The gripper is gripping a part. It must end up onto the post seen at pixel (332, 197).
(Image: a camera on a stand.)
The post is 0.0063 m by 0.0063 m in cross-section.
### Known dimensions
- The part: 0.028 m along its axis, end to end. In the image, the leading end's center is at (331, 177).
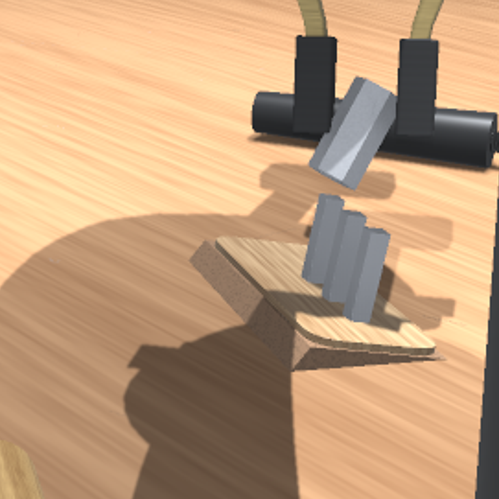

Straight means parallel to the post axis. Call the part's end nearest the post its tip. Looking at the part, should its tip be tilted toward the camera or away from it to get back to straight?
away
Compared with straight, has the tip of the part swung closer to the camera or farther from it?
closer
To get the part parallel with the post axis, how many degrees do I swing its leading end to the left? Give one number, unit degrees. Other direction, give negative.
-16
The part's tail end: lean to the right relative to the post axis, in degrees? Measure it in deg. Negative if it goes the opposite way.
16
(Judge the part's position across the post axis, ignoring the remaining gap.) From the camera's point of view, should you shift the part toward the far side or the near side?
The far side
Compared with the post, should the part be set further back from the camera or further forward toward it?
Further back
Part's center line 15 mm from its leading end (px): (357, 130)
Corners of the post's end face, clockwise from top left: (319, 193), (337, 195), (345, 201), (326, 198)
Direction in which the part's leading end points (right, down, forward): [-0.48, 0.87, 0.12]
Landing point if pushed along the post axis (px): (321, 220)
